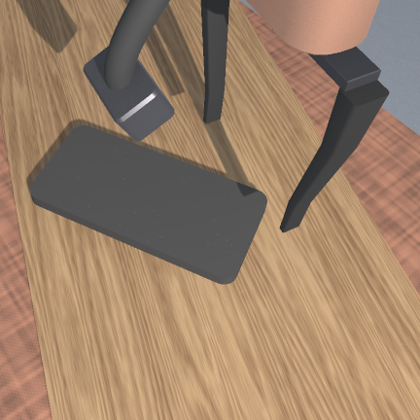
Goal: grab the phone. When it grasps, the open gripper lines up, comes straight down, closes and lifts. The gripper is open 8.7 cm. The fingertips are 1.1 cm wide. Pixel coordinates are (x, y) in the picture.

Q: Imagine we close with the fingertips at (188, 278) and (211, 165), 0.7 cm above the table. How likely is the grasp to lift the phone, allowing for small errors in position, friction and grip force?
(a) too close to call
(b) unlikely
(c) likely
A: a
